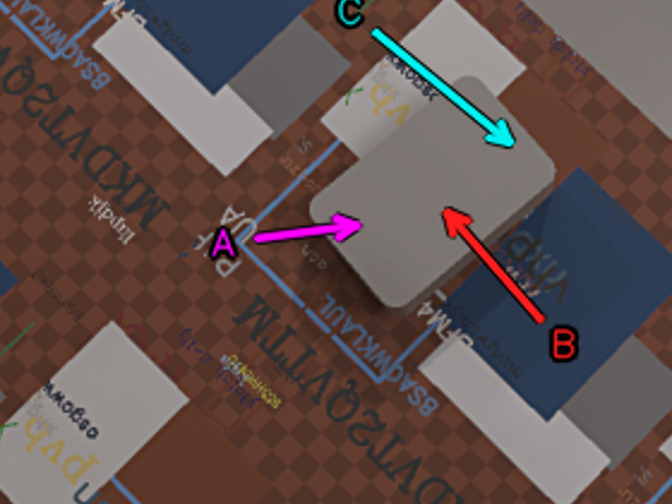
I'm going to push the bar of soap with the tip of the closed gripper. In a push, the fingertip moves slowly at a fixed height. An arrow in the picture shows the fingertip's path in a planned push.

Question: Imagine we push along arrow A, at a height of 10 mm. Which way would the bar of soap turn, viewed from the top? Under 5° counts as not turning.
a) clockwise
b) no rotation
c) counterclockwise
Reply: b
